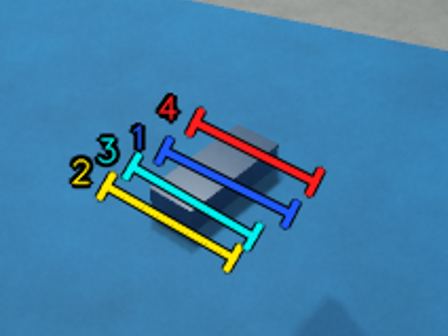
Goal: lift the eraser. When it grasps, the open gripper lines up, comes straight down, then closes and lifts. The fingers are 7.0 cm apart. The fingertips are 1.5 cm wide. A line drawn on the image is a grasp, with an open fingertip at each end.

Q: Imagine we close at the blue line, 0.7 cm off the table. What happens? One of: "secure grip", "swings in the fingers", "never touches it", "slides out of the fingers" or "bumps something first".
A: secure grip
